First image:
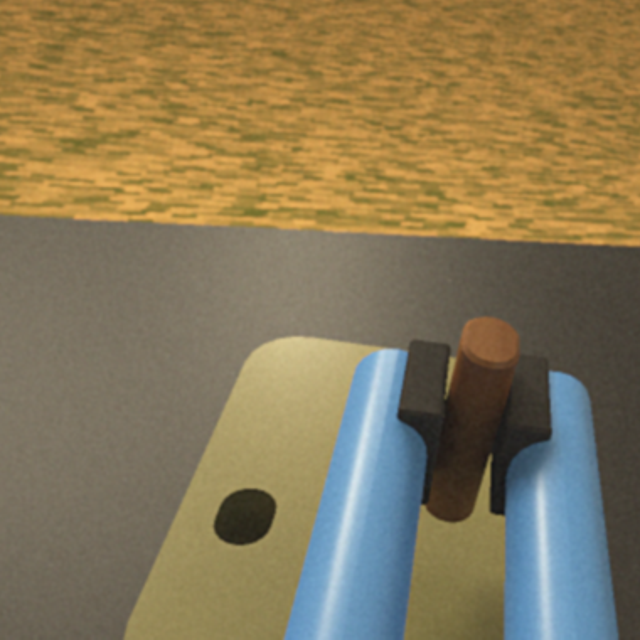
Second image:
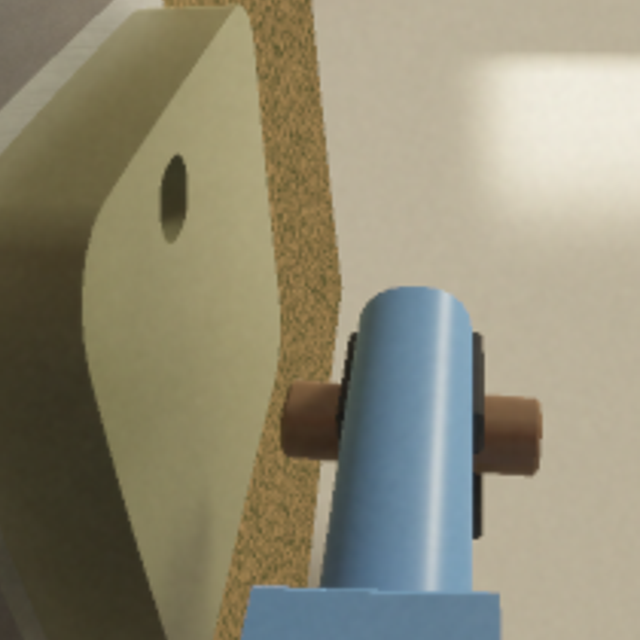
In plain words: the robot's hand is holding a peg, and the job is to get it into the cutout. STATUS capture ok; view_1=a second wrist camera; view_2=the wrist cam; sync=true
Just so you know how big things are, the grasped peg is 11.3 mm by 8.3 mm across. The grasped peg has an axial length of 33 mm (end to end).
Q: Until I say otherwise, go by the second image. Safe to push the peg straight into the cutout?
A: Not yet. Tilt the peg's tail end 3.9° toward the top of the picture, pivoting on its leading end. Shift the peg 26.7 mm toward the top of the picture and 18.1 mm to the near side. Then slide it straight in.
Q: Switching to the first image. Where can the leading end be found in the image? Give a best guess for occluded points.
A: (449, 496)
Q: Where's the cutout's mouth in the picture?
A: (245, 515)
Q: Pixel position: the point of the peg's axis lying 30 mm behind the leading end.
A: (488, 354)
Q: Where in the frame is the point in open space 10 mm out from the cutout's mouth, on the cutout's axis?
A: (247, 470)
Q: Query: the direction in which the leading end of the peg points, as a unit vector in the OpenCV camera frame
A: [-0.22, 0.83, 0.51]
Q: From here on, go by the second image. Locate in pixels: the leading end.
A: (287, 417)
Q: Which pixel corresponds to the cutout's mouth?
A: (174, 198)
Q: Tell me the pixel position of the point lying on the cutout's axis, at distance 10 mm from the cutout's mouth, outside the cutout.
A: (258, 198)
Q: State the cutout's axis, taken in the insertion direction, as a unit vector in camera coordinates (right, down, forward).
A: [-1.00, 0.00, 0.01]
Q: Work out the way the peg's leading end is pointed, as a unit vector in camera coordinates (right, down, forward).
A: [-1.00, -0.07, 0.02]
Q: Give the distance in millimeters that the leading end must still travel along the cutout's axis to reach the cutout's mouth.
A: 10.3 mm
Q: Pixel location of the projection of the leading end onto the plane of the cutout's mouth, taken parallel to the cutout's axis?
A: (210, 415)
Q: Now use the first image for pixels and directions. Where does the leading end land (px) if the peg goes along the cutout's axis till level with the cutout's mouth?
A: (440, 541)
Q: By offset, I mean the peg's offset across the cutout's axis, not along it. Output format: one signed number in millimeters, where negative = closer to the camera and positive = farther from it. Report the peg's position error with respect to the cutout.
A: -3.1
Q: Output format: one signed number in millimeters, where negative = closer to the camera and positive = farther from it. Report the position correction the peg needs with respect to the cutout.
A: 3.1
